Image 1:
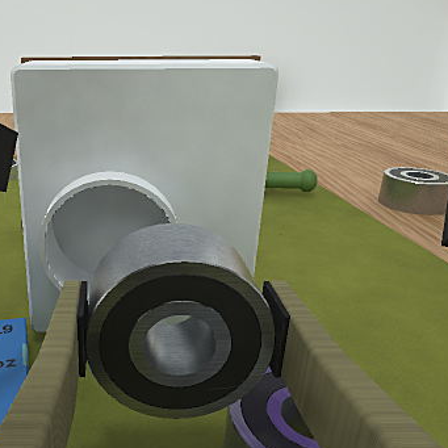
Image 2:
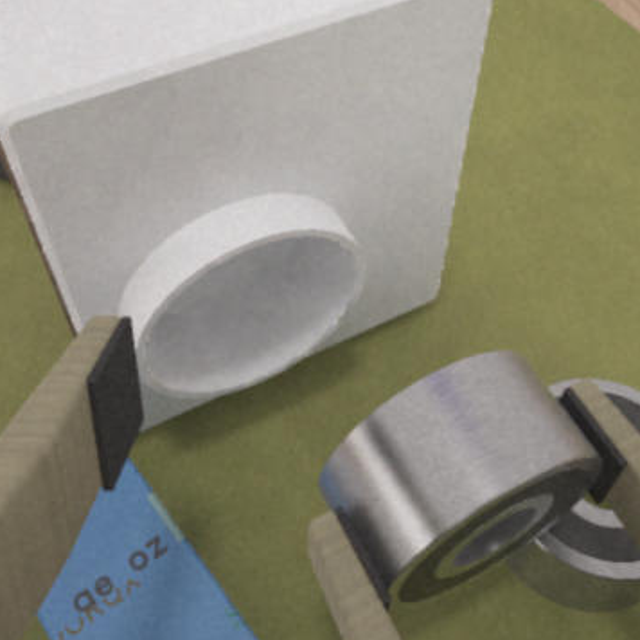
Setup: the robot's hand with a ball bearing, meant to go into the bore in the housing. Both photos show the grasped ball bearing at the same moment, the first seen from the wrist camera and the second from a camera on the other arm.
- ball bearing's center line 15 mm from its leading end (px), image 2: (476, 508)
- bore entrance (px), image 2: (257, 319)

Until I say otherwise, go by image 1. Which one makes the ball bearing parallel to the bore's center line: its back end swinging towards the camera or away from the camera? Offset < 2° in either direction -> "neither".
neither
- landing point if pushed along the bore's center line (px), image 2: (332, 281)
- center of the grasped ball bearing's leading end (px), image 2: (427, 430)
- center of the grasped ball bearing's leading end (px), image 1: (170, 298)
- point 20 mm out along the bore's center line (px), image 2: (305, 406)
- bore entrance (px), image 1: (109, 248)
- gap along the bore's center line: 34.4 mm
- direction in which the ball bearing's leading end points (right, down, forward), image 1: [0.02, -0.38, 0.92]
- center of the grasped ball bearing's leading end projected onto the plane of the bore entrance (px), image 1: (158, 243)

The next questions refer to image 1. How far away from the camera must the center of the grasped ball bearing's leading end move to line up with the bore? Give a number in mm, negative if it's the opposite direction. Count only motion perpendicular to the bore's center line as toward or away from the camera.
0.3
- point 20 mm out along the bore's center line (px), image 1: (109, 277)
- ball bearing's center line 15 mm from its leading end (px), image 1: (177, 332)
